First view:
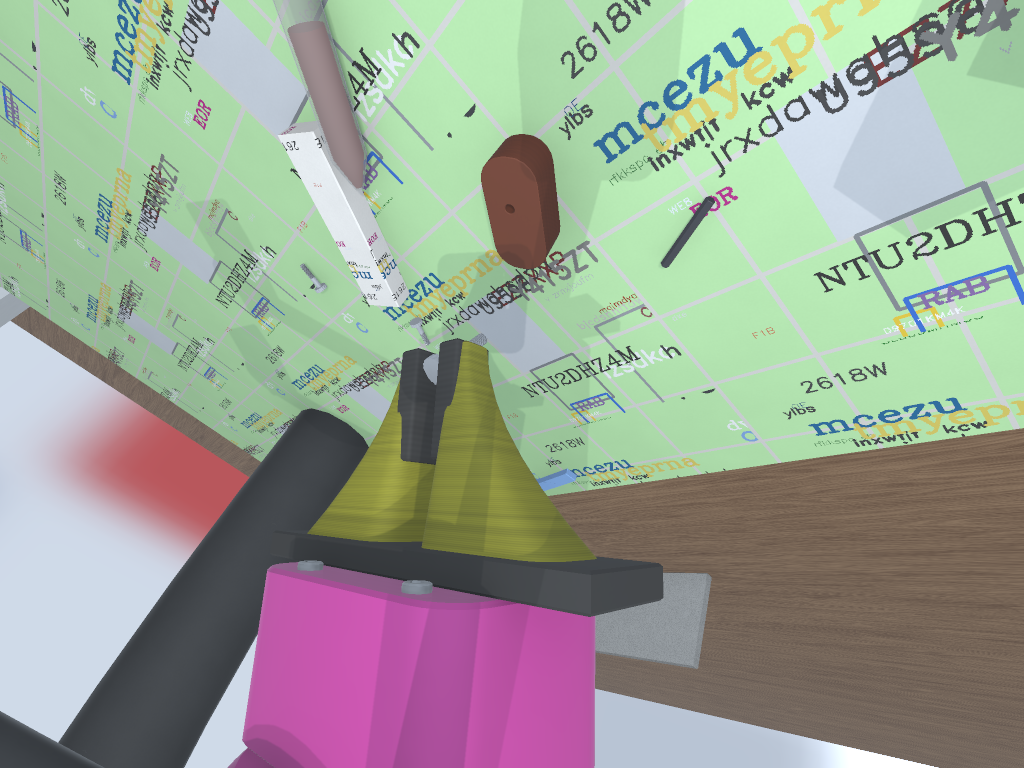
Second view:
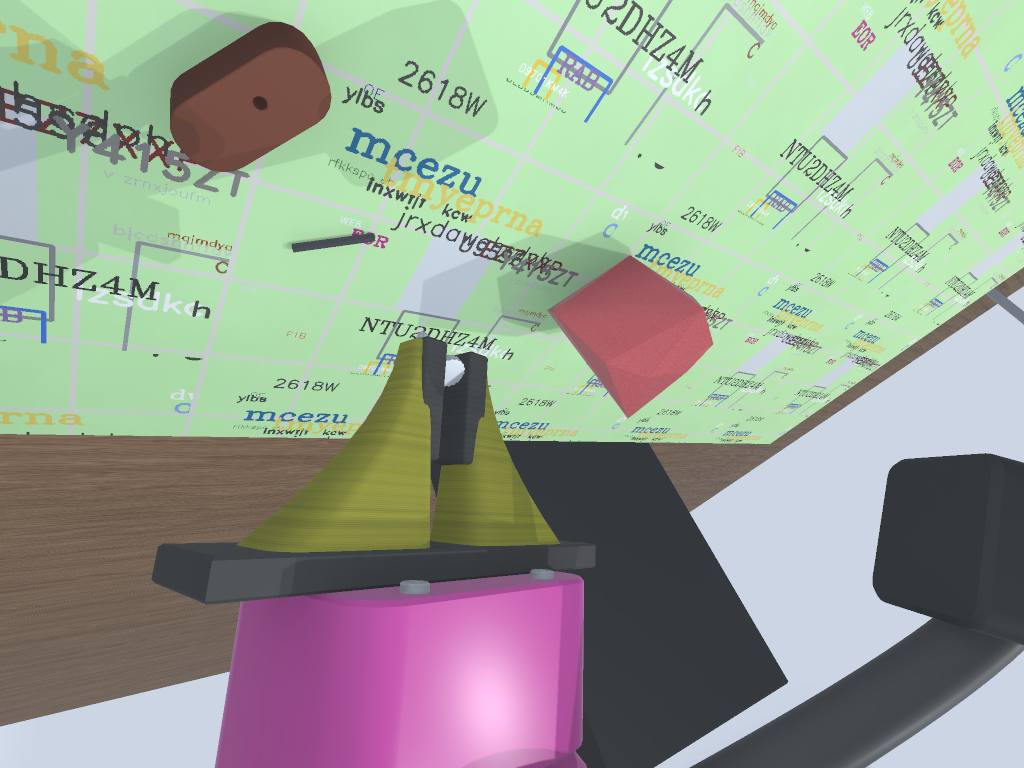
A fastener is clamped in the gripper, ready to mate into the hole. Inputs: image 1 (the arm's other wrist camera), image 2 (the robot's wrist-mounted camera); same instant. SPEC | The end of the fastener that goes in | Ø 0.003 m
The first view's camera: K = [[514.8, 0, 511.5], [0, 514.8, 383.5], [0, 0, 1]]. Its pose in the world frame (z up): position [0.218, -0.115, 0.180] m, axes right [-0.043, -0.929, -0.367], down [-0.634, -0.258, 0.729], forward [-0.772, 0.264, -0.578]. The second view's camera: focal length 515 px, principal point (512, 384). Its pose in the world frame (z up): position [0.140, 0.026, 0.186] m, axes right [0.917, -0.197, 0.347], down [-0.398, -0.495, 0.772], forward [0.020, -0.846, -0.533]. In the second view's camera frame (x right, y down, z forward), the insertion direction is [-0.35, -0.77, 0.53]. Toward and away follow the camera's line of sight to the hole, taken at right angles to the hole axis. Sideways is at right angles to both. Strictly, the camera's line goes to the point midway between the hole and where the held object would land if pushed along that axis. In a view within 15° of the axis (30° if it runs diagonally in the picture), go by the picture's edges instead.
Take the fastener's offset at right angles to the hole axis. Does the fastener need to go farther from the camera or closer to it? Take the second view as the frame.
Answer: Closer to the camera, by 21.1 mm.
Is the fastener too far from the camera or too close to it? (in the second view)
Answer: Too far from the camera, by 21.1 mm.
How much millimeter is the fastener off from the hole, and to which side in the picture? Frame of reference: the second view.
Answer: 24.5 mm to the right
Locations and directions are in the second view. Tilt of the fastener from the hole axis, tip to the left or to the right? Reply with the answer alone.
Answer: left
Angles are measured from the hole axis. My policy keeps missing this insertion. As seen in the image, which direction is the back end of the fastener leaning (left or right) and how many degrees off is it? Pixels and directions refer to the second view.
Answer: Right, 9 degrees
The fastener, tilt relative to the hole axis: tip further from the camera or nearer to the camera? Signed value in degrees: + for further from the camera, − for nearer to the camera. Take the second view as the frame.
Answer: +17
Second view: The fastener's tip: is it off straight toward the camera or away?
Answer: Away, by 17°.
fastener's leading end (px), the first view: (483, 338)
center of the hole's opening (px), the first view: (509, 209)
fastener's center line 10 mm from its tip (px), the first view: (457, 356)
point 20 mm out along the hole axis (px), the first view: (489, 239)
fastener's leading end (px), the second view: (421, 336)
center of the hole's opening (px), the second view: (260, 103)
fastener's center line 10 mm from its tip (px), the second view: (437, 356)
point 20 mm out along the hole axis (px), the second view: (266, 139)
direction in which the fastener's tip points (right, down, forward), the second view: [-0.49, -0.52, 0.70]
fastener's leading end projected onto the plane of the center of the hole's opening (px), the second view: (359, 158)
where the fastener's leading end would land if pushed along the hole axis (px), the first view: (579, 174)
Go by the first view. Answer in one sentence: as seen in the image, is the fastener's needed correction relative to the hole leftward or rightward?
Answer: Its needed correction is leftward.
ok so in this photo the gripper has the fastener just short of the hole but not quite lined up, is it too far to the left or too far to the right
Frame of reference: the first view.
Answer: too far to the right
